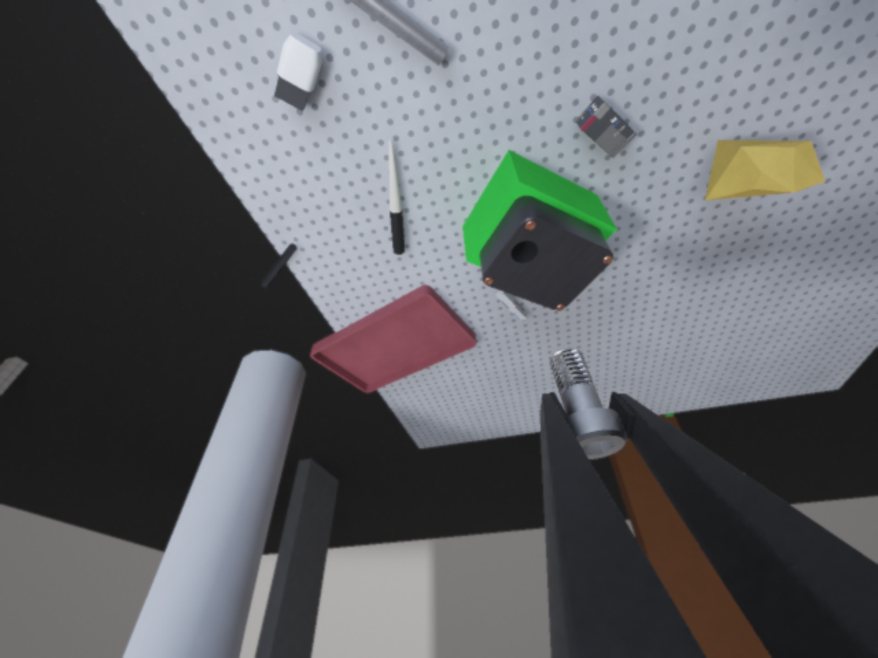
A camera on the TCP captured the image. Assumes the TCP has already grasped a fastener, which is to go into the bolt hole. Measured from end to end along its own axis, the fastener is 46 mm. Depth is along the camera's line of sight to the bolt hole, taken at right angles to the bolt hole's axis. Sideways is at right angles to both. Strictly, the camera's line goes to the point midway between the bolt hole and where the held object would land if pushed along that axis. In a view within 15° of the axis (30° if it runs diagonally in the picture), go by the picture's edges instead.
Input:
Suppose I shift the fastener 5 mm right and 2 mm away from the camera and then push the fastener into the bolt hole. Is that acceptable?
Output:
No. That move goes the wrong way. Move the fastener 5 mm left and 2 mm away from the camera. Then push it straight in.
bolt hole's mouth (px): (524, 252)
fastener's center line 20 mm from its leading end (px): (577, 393)
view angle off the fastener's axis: 55.7 degrees
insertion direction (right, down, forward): [-0.02, -0.74, 0.67]
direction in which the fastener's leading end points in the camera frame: [-0.05, -0.74, 0.67]
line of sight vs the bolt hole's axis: 38.9 degrees
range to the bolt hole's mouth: 25.7 cm
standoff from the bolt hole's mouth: 87 mm
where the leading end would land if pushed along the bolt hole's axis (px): (532, 247)
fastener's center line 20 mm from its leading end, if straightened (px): (576, 393)
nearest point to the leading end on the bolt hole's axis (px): (554, 362)
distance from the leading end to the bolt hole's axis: 6 mm
